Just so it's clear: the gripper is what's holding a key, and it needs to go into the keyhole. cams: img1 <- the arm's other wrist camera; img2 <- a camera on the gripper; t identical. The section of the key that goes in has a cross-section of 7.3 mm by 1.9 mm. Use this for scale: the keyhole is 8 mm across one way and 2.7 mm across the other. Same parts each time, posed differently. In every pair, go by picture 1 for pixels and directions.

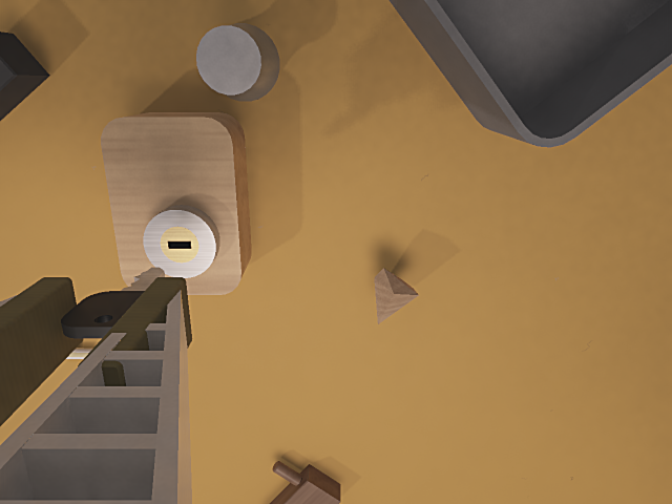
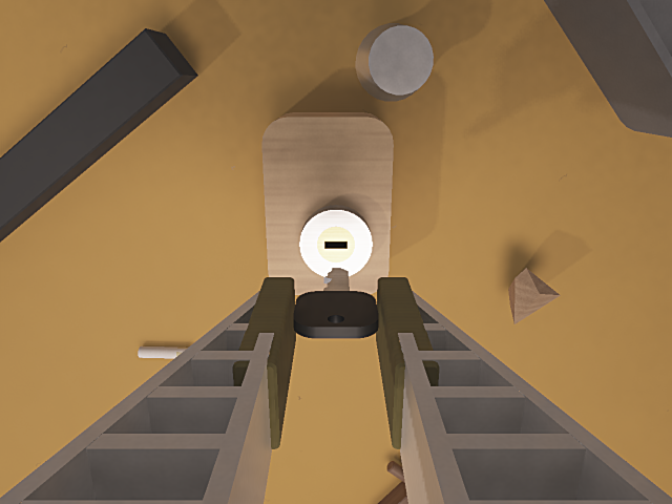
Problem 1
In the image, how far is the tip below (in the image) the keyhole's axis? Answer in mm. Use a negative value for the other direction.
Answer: 0.0
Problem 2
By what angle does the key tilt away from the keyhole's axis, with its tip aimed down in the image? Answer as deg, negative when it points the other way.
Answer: 0
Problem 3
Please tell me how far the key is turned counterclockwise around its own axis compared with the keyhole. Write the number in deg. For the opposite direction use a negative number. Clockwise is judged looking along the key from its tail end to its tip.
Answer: 0
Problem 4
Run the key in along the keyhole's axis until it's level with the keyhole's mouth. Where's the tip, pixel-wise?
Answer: (179, 244)

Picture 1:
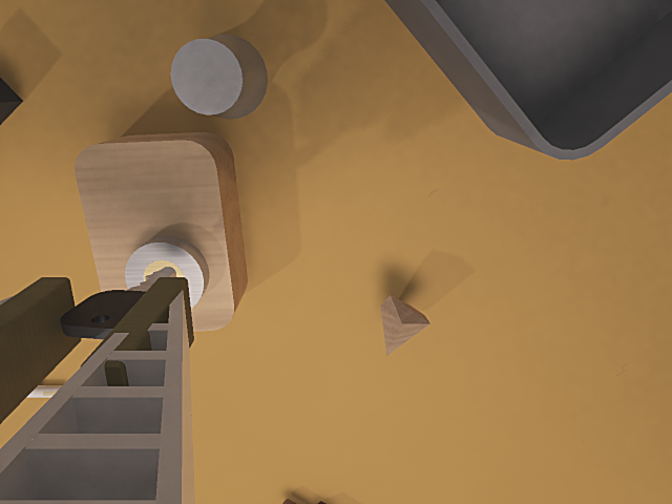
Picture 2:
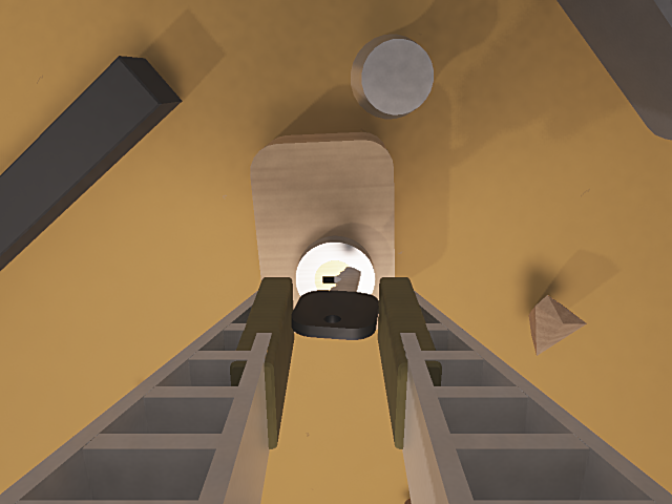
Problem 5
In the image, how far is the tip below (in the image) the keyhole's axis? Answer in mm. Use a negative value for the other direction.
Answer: -6.1
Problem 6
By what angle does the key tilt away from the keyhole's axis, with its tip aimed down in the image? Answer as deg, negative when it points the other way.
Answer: 0
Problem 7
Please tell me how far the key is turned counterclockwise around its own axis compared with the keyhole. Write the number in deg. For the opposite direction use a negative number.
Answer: -3
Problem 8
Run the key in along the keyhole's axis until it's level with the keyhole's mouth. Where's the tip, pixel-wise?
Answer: (176, 262)

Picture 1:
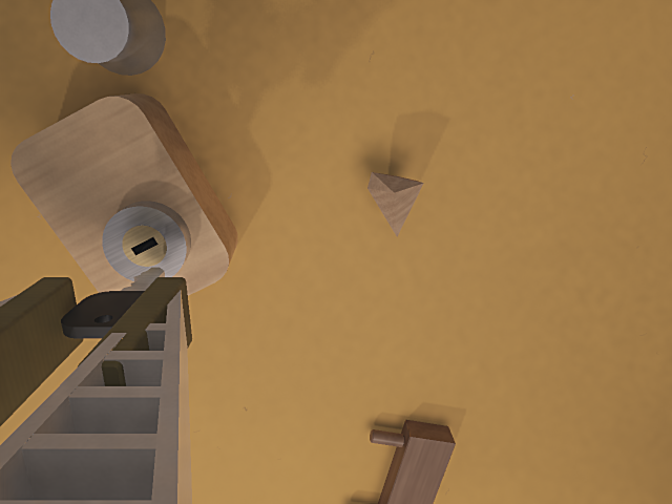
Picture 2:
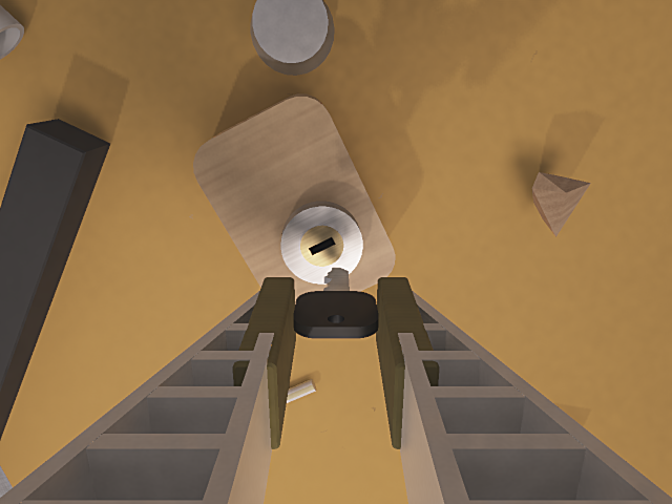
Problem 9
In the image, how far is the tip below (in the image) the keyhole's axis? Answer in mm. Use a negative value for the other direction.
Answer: 6.0
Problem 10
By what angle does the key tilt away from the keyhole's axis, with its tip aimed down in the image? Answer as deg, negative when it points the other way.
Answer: 0
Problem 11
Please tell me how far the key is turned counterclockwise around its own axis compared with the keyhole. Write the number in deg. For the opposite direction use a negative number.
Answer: -26
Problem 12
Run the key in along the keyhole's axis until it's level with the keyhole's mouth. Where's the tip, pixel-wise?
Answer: (160, 264)

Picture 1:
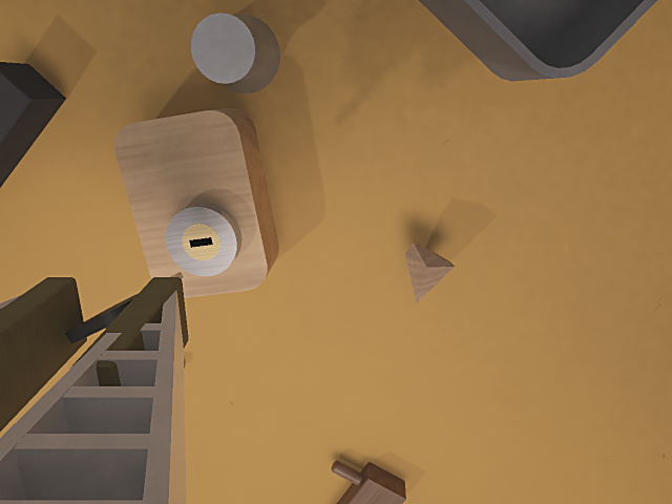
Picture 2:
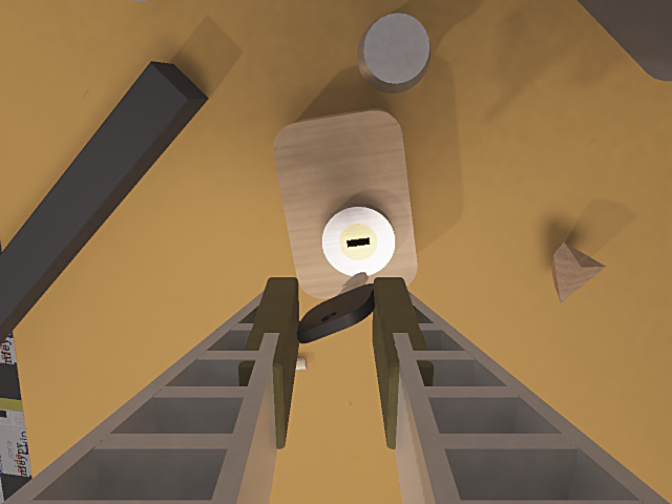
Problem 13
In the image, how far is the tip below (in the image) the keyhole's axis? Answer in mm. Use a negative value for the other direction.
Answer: 3.3
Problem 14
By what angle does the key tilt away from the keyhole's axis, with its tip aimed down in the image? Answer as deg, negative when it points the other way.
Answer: 2
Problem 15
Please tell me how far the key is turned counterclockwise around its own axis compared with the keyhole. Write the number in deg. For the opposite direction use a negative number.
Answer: 19
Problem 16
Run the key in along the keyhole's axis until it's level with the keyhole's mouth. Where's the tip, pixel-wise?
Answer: (204, 251)

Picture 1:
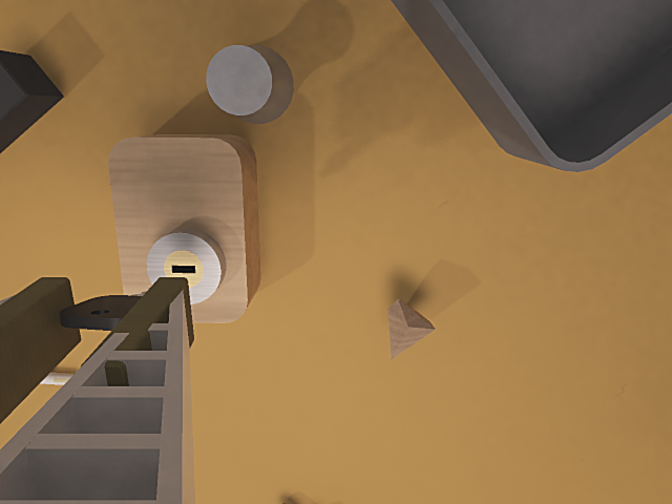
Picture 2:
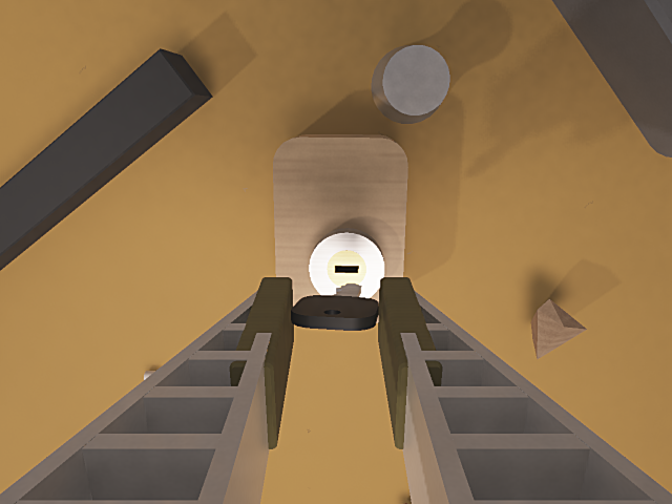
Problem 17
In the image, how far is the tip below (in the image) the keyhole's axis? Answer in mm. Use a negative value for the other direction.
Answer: 0.4
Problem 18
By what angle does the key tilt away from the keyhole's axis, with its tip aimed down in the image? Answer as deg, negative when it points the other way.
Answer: 7
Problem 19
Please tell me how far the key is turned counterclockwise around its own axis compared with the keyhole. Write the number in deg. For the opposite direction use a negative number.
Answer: 0
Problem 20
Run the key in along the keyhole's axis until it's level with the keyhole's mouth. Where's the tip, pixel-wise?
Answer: (189, 270)
